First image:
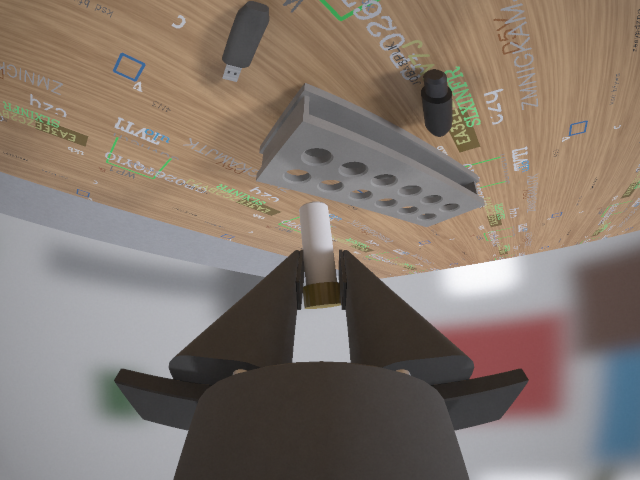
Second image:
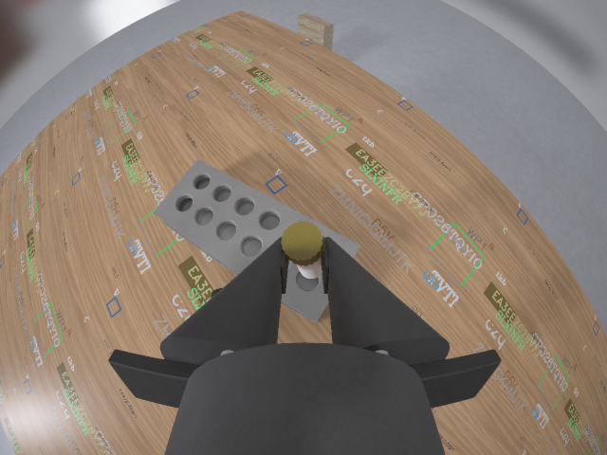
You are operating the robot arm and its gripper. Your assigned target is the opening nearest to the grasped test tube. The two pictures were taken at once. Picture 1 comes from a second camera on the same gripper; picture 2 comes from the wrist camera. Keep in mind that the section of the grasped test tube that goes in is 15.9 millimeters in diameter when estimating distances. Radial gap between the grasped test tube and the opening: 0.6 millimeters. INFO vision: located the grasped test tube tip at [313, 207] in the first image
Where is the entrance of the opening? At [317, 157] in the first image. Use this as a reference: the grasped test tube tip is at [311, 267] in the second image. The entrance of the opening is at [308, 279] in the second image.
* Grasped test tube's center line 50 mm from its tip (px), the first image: [323, 298]
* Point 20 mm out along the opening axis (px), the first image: [316, 186]
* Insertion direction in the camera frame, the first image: [0.00, -0.96, 0.28]
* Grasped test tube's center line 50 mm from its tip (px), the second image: [302, 243]
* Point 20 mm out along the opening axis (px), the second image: [308, 273]
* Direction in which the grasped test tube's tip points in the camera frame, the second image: [0.11, 0.36, 0.93]
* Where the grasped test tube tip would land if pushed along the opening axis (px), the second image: [310, 278]
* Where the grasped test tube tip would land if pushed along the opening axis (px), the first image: [313, 158]
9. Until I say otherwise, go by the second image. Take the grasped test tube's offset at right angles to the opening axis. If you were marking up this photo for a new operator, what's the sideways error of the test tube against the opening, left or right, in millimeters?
Right, 1.9 mm
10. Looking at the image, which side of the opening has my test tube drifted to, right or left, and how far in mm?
Right, 1.9 mm
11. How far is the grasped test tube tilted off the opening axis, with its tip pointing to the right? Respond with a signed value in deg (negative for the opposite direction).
6
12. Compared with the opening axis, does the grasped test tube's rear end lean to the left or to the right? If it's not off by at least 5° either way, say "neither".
Left
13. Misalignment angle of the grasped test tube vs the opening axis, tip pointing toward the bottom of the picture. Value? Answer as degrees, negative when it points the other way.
-1
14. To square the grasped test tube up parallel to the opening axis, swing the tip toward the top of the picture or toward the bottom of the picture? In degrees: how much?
Down, 1°
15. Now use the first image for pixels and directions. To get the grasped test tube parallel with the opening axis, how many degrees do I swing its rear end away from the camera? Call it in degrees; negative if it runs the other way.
1
